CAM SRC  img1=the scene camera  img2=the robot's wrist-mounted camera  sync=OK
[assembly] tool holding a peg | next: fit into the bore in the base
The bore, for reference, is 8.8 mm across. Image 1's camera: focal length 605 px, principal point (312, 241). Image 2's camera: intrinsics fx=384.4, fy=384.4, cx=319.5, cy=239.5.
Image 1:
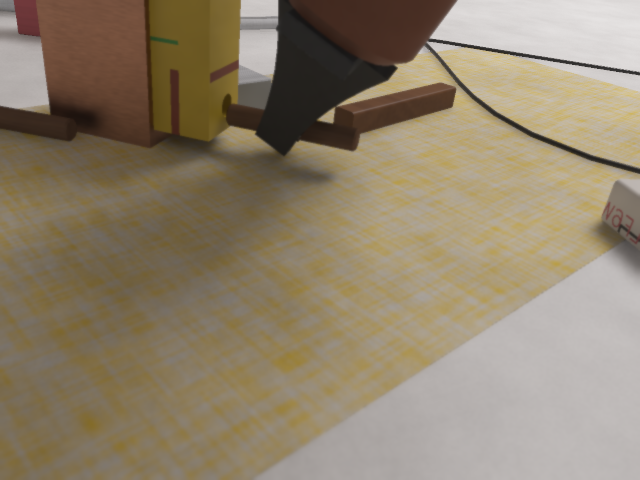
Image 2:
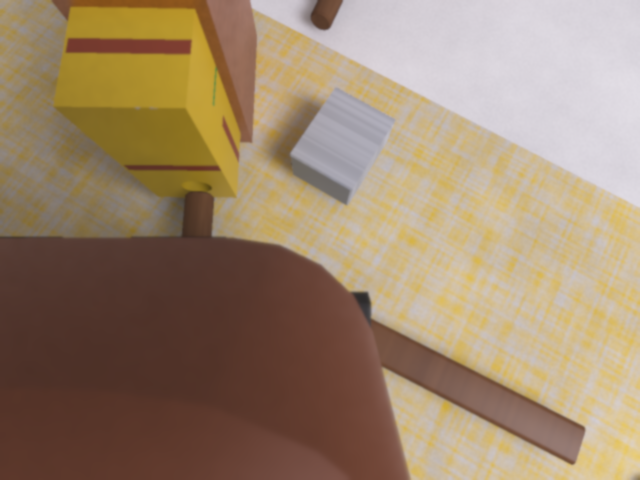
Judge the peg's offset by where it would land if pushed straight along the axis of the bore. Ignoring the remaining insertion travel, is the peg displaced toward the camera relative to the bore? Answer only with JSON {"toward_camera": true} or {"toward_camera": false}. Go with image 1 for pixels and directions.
{"toward_camera": false}
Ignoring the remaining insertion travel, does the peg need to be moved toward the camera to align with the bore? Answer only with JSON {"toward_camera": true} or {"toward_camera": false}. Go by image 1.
{"toward_camera": true}
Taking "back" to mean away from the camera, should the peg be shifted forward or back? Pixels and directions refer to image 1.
forward
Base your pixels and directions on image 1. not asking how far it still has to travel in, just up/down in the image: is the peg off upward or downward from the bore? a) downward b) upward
a
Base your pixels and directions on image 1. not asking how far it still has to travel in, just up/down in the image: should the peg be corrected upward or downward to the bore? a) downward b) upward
b
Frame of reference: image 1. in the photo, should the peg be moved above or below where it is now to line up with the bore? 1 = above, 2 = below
1
